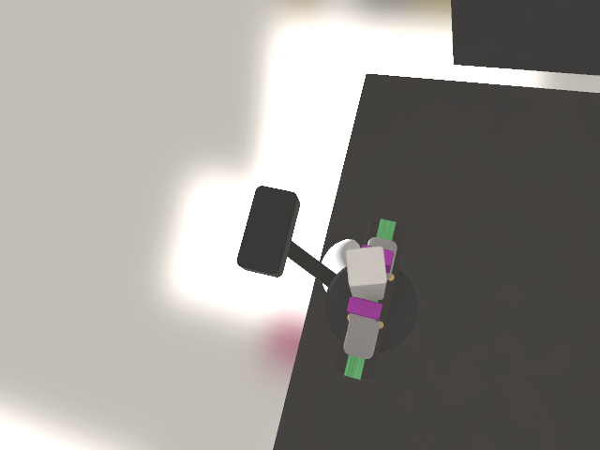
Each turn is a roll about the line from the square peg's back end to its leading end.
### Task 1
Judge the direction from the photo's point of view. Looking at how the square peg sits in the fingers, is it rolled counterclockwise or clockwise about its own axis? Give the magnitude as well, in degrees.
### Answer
19 degrees counterclockwise
